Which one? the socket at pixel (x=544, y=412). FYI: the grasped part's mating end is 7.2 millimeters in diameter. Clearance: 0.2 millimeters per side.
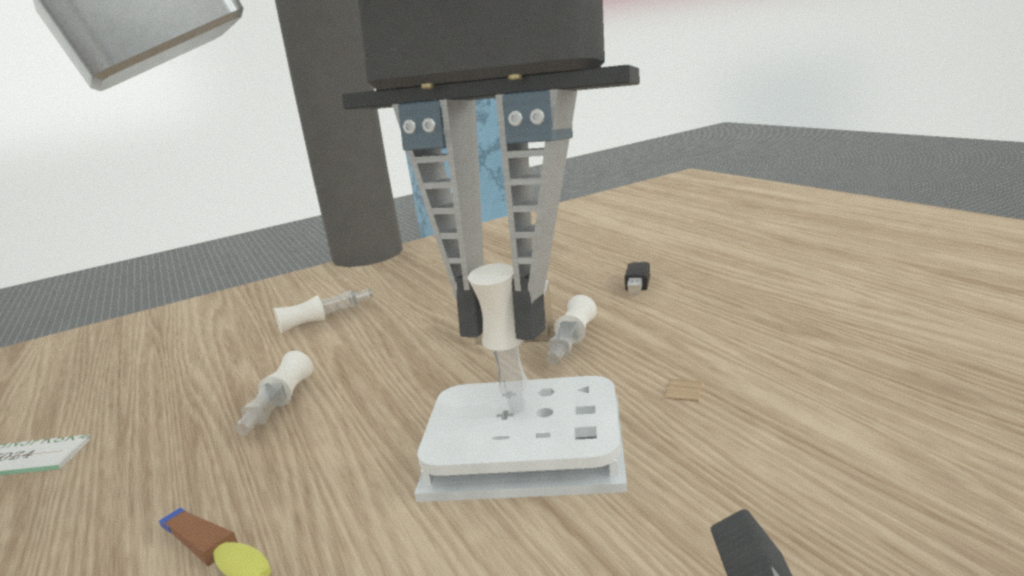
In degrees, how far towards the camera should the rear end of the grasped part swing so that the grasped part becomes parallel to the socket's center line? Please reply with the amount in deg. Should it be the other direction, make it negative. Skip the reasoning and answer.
-7
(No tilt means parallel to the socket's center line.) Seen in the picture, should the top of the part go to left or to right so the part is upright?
right
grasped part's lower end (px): (517, 408)
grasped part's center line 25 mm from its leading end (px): (508, 360)
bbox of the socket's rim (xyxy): [535, 408, 553, 417]
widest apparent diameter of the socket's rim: 18 px
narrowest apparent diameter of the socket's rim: 9 px
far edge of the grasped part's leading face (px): (517, 403)
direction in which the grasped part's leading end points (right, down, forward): [0.16, 0.87, 0.47]
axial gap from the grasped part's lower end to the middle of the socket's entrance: 3 mm
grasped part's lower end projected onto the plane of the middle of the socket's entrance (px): (518, 413)
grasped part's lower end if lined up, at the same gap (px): (544, 407)
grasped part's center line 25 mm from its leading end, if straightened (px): (510, 356)
